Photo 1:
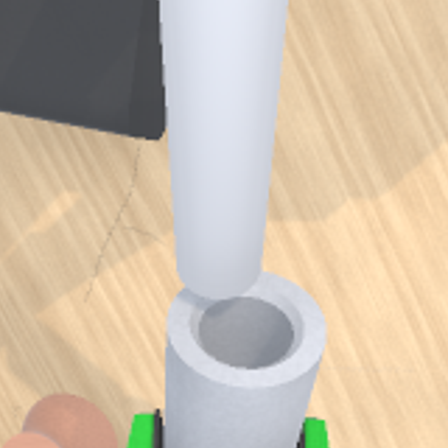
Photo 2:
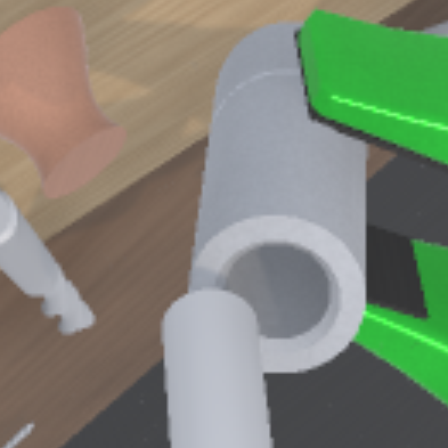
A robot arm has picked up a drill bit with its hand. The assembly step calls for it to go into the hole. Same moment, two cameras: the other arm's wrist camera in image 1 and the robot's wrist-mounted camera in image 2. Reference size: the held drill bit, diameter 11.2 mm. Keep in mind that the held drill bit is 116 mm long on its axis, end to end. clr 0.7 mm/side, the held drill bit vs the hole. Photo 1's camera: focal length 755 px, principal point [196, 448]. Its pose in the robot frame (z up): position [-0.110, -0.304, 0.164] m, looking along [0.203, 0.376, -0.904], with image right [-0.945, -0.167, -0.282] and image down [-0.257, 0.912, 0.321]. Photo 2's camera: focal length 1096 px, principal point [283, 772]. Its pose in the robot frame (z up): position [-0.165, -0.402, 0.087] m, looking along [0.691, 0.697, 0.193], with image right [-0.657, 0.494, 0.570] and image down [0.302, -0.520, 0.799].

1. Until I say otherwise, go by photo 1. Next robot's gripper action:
Swing the drill bit's tail end 3° to the right and 11° further from the camera, pivoting on its leading end. Move the drill bit 5 mm to the right and 6 mm nearer to the camera. Then push it straight in.

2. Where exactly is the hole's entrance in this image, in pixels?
[246, 324]

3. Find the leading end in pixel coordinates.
[218, 269]

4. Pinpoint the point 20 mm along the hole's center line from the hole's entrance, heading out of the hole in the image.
[266, 197]

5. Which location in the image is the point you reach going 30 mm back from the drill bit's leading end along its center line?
[222, 76]

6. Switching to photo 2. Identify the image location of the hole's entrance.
[277, 299]

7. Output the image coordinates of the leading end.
[209, 320]

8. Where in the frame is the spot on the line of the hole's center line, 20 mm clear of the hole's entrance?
[268, 415]

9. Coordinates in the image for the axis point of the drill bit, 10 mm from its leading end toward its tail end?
[215, 385]

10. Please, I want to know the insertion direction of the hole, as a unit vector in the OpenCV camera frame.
[0.04, -0.85, 0.52]

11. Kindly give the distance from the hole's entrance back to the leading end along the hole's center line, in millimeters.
3 mm

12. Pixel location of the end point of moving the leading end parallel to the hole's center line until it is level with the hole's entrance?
[211, 304]

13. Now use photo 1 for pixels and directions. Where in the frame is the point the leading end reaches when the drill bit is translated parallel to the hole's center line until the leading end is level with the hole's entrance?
[217, 285]
